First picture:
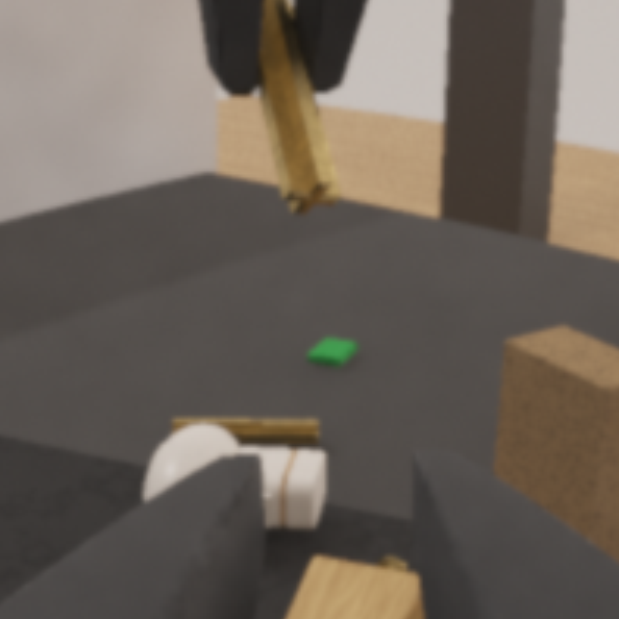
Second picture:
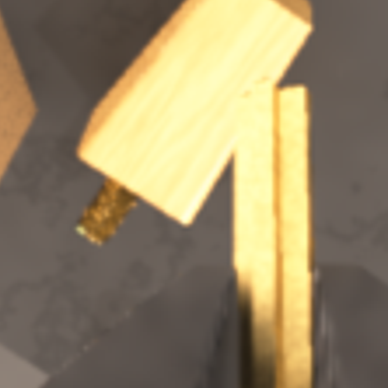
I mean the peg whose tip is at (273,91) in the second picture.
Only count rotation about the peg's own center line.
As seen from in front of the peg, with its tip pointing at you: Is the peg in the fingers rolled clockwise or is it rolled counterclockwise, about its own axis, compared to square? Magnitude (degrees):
clockwise, 17 deg
